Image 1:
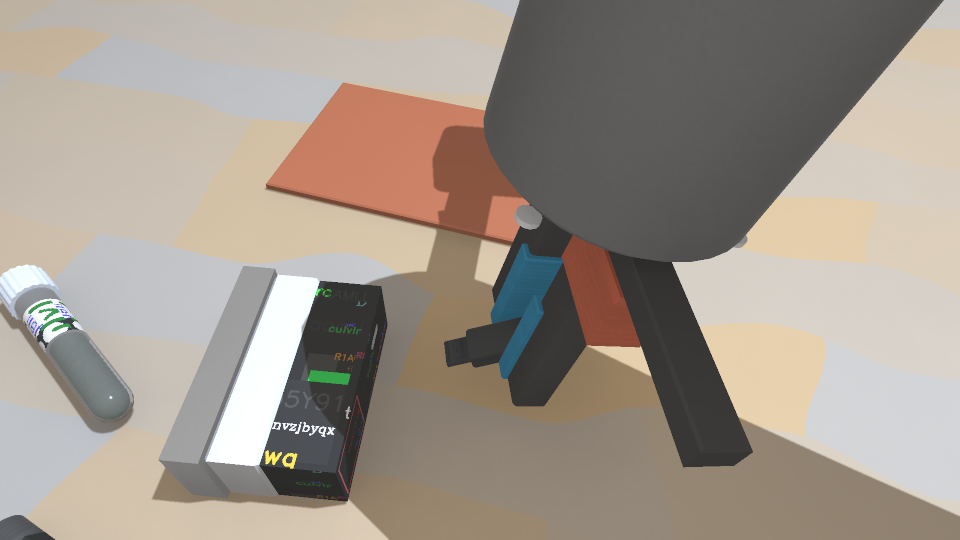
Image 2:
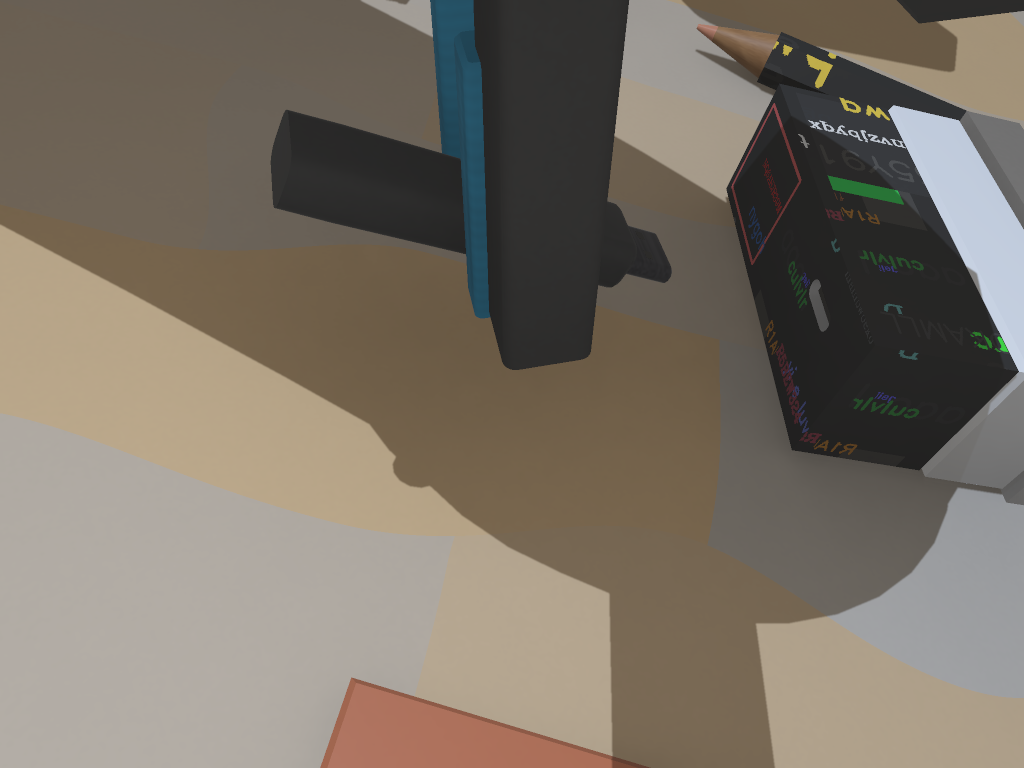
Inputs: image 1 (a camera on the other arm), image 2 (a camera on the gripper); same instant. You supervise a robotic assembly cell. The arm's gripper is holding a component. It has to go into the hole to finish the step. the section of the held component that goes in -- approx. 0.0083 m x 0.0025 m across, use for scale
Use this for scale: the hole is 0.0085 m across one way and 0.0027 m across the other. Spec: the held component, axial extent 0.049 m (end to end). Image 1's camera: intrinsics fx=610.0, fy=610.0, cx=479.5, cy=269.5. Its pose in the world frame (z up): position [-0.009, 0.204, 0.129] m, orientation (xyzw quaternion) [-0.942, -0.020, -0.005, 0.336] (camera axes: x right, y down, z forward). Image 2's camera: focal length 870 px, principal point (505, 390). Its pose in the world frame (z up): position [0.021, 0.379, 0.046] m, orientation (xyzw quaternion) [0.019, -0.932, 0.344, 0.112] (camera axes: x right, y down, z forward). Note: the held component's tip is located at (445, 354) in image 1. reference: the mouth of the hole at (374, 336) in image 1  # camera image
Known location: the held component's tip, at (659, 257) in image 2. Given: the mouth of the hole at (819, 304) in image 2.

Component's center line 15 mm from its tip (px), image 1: (497, 342)
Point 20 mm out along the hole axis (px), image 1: (443, 342)
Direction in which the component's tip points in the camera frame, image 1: [-0.97, 0.23, 0.08]
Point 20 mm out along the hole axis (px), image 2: (672, 277)
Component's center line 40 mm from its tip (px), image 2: (361, 179)
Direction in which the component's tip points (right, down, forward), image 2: [0.88, 0.14, 0.46]
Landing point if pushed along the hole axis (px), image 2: (812, 287)
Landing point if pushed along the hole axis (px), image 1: (372, 347)
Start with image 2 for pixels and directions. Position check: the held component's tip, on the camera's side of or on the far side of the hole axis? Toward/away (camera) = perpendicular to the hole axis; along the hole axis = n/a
Far side
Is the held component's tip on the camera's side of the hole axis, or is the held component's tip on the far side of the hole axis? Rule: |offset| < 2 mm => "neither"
Far side
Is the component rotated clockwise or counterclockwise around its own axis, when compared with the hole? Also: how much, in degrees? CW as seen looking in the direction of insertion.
Counterclockwise, 1.4°
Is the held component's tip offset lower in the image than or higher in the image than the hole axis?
Higher
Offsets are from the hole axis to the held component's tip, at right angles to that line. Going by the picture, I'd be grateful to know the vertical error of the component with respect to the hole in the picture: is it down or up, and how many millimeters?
Up, 2.1 mm
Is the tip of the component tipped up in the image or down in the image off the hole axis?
Down
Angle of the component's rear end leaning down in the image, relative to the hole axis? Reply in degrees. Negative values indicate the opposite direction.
-2.9
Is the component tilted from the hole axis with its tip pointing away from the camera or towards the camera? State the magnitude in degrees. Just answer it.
Away, 18.3°
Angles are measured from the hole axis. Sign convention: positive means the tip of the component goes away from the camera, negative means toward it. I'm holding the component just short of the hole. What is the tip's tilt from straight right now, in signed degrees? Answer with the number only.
18.3
